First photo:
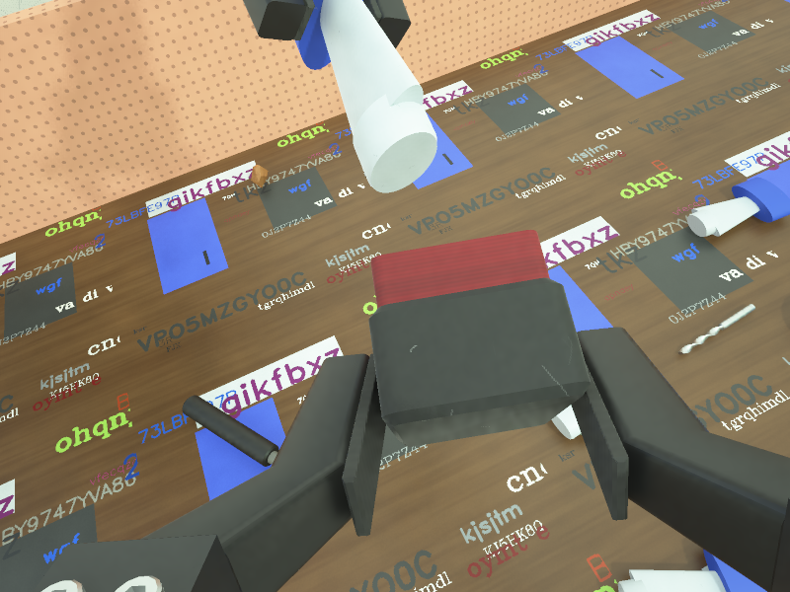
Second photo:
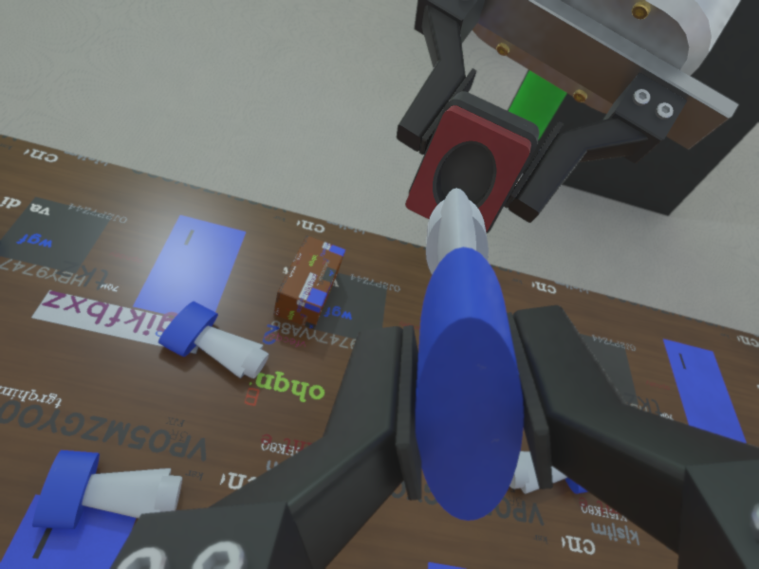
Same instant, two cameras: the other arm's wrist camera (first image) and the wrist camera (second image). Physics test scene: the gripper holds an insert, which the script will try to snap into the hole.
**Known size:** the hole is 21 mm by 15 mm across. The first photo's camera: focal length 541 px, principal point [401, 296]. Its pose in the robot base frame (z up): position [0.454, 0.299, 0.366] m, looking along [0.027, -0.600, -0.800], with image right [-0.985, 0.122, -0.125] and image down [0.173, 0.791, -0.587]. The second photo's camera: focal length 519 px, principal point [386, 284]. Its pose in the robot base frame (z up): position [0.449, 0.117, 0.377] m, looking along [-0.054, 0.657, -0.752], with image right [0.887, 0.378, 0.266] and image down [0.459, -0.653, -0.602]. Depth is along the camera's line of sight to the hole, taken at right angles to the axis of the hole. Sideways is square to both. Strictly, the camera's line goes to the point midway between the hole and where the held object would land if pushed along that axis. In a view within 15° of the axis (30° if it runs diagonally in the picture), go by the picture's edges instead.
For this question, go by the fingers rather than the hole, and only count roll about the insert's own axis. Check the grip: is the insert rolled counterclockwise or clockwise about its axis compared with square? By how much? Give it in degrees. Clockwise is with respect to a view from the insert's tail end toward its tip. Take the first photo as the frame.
Clockwise, 7°
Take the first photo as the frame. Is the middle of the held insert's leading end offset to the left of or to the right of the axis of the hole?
Left
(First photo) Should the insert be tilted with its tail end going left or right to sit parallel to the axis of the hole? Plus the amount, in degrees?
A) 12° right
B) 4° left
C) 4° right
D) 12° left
A
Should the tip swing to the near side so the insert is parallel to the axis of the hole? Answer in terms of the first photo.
Yes
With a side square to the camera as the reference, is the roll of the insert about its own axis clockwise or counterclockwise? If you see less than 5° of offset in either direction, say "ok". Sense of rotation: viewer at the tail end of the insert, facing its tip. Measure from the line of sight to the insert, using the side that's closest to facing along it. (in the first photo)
Counterclockwise
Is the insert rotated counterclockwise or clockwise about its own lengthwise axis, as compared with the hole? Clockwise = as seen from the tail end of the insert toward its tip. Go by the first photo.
Counterclockwise
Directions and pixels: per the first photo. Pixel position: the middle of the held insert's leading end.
[403, 164]
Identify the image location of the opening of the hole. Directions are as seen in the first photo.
[452, 282]
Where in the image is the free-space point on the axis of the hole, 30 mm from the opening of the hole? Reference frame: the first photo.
[423, 142]
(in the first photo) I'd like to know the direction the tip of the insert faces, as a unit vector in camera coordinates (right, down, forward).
[0.35, 0.88, -0.31]
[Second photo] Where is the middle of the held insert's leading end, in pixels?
[455, 233]
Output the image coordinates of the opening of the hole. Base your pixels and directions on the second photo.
[463, 179]
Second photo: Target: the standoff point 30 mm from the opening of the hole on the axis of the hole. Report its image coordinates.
[442, 217]
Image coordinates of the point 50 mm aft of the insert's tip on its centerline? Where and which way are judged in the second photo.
[464, 368]
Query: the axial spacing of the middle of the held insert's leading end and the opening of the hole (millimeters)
27.9 mm
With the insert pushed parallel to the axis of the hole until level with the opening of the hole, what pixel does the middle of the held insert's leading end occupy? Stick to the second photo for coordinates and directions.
[473, 196]
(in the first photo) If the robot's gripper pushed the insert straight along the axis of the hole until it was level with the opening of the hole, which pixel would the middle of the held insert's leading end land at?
[427, 293]
